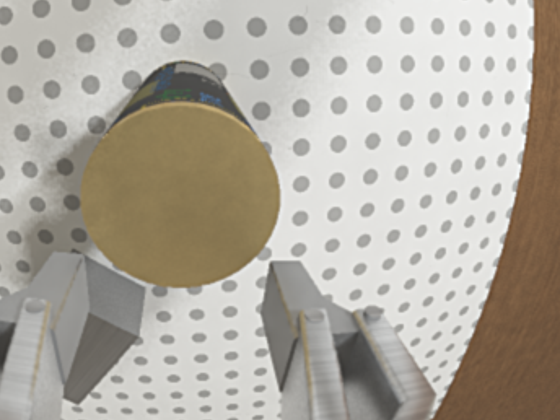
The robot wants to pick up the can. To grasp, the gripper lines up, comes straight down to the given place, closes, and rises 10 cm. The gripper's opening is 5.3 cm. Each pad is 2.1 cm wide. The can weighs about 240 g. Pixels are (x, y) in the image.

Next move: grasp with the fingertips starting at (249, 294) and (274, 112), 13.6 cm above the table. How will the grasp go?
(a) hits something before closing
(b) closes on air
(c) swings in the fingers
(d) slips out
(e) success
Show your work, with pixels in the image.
Way in: clear.
Between the pads: nothing. They close 0.2 cm short of it.
Answer: b
